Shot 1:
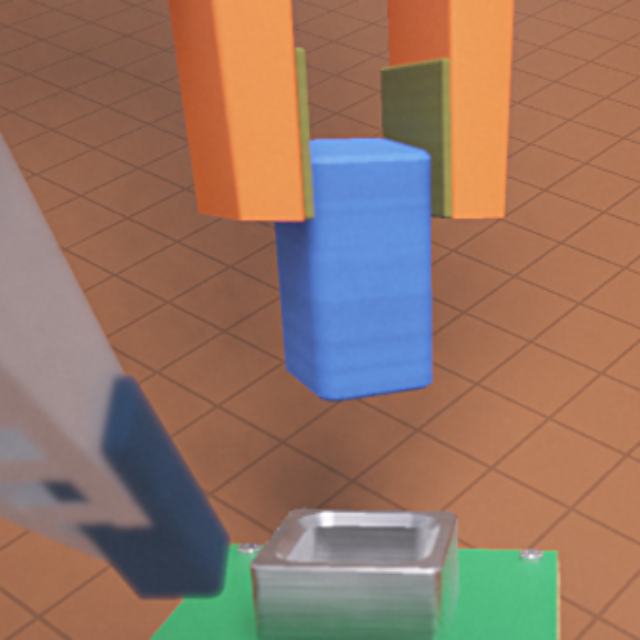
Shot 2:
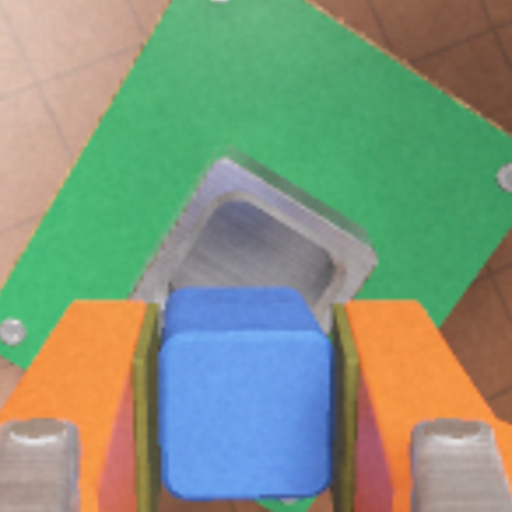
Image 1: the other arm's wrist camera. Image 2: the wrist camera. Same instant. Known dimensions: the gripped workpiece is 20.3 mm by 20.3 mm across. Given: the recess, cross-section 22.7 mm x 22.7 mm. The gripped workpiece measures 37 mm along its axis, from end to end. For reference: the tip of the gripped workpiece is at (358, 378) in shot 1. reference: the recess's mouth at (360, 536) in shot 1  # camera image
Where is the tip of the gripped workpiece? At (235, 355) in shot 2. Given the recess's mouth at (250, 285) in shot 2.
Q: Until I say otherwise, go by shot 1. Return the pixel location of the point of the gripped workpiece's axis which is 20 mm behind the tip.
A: (353, 258)

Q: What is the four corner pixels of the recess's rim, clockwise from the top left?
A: (309, 515), (432, 517), (417, 560), (279, 557)

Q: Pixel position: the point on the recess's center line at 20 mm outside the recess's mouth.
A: (355, 423)

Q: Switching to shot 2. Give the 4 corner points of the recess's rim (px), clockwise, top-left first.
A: (228, 190), (346, 264), (271, 374), (155, 305)

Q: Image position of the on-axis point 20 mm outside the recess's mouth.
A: (250, 320)

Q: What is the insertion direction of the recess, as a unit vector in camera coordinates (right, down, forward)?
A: [0.00, -0.33, 0.94]

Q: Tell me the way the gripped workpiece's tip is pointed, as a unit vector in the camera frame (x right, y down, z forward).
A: [-0.05, -0.22, 0.97]

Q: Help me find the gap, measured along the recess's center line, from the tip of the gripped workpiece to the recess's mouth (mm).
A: 26.8

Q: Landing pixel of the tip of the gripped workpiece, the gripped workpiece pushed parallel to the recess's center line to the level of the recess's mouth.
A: (236, 304)

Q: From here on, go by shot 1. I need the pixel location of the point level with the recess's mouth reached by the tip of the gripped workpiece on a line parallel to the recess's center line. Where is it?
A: (365, 529)

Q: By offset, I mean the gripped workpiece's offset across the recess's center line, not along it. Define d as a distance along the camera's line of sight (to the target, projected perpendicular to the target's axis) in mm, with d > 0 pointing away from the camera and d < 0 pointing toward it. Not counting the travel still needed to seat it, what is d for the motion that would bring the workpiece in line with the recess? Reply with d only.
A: -3.9

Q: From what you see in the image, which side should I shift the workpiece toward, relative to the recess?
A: The left

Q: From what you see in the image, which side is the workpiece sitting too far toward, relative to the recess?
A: The right

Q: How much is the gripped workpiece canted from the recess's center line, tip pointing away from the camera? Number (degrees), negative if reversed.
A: +7.4

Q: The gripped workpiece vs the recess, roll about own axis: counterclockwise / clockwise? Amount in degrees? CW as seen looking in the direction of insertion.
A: 32.3 degrees counterclockwise

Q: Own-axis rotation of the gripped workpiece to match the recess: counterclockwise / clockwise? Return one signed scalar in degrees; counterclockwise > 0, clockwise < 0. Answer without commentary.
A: -32.3
